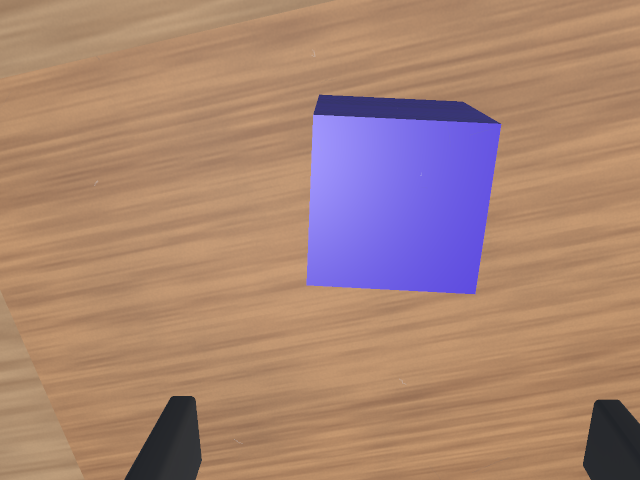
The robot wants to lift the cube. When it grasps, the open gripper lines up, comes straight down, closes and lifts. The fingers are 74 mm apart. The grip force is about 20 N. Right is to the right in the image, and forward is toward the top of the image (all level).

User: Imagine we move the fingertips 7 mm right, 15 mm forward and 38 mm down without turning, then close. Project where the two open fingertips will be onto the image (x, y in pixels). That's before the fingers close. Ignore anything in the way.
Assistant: (259, 279) and (563, 280)

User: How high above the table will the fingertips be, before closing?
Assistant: 49 mm

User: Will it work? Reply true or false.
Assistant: false

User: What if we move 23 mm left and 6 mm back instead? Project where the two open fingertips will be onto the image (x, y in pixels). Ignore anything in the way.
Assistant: (86, 451) and (464, 456)
